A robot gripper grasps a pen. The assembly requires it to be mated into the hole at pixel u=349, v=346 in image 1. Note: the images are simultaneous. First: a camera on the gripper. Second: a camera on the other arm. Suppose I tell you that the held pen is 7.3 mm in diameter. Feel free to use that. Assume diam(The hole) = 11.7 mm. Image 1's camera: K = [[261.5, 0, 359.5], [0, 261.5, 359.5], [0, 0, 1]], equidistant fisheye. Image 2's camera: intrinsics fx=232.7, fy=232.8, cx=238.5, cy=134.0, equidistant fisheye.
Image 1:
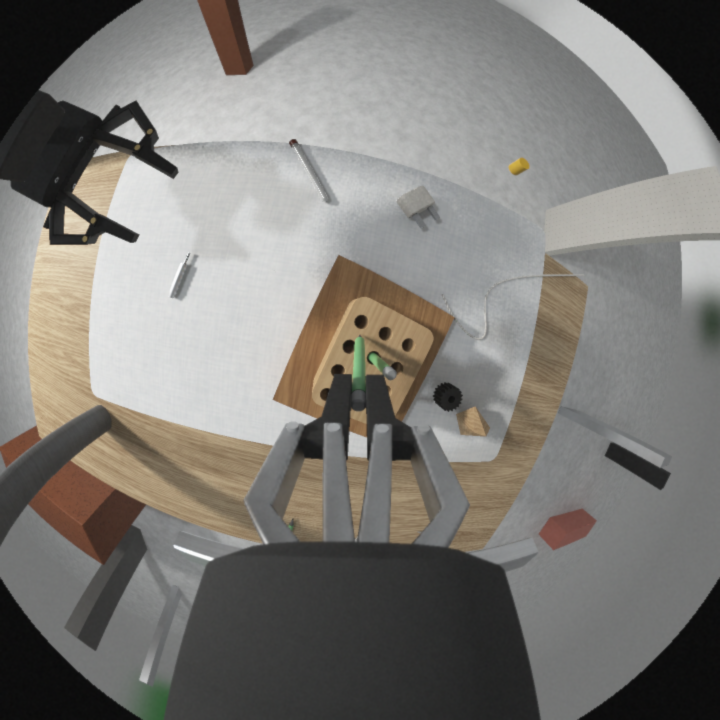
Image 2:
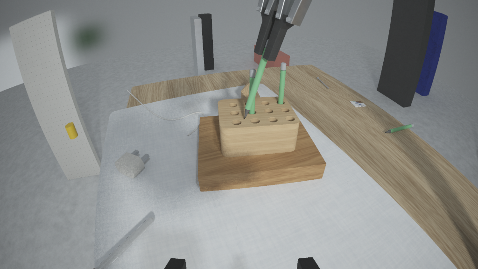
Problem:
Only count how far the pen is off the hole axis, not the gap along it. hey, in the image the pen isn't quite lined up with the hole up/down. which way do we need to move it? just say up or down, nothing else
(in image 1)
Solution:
down
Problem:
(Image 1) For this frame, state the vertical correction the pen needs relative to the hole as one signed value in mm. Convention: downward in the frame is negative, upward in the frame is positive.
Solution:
-9.8 mm
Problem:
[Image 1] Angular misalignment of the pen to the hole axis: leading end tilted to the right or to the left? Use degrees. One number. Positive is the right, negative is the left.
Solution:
8
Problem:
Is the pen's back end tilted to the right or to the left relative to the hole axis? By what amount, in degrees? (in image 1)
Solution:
8° left
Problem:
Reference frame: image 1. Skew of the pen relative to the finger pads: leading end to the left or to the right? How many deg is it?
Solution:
0°
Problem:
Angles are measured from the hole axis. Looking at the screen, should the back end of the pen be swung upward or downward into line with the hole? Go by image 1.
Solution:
upward
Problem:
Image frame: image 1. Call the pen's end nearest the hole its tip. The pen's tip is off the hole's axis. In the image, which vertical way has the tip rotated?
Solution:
Up
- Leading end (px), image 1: x=359, y=334
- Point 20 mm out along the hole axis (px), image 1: x=352, y=350
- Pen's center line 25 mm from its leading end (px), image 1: x=359, y=346
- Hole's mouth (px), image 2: x=254, y=120
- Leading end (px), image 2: x=244, y=118
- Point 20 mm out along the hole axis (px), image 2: x=255, y=106
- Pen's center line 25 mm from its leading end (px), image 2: x=250, y=100
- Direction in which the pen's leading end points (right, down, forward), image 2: [-0.27, 0.80, 0.54]
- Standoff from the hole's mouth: 0.0021 m
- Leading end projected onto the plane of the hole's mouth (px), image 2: x=244, y=120
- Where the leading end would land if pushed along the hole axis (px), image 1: x=359, y=334
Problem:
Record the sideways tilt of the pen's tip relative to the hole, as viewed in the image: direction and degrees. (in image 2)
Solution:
Left, 16°
